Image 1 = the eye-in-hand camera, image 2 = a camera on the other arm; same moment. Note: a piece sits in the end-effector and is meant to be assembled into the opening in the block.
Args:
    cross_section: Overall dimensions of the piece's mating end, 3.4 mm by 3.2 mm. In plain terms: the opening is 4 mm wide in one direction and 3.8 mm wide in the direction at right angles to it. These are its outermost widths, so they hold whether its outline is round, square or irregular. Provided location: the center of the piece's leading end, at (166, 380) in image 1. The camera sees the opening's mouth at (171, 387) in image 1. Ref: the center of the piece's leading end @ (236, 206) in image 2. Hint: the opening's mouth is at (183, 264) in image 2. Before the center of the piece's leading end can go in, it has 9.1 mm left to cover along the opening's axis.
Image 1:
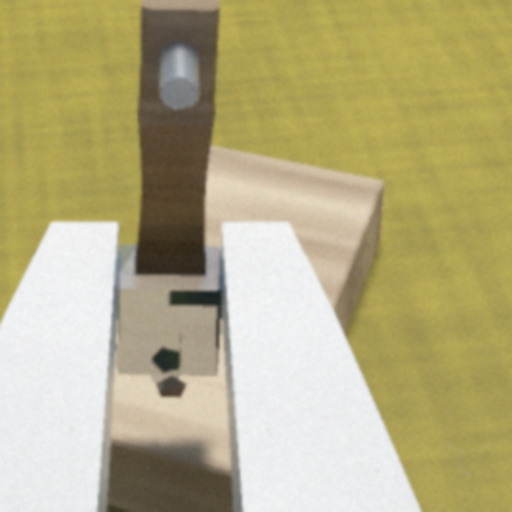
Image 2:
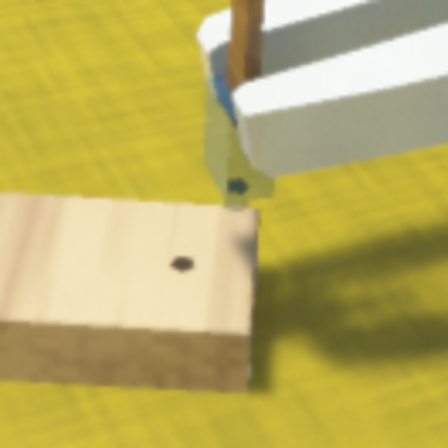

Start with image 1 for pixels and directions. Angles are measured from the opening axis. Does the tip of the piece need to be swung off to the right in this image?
Yes.

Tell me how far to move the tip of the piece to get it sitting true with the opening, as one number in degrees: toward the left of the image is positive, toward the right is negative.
-2°

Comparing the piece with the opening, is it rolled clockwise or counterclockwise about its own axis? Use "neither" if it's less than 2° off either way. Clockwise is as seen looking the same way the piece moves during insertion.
counterclockwise

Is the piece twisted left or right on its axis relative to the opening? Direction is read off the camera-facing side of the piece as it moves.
right

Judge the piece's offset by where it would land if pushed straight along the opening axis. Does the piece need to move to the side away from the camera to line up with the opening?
Yes

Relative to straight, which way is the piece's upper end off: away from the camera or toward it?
Its upper end is off toward the camera.

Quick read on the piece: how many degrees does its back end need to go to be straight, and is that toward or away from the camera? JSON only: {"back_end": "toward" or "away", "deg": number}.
{"back_end": "away", "deg": 2}
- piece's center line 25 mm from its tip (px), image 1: (172, 215)
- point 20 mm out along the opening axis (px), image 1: (168, 263)
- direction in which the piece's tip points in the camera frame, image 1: [-0.03, 0.82, 0.57]
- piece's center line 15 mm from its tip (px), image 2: (241, 111)
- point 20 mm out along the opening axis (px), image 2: (182, 146)
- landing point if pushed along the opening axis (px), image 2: (234, 257)
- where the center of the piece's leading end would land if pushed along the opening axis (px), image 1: (167, 435)

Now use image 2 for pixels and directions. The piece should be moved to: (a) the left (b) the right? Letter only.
a

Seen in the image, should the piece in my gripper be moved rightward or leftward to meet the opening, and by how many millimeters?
Leftward, 7.5 mm

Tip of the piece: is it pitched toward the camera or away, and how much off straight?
Toward, 3°
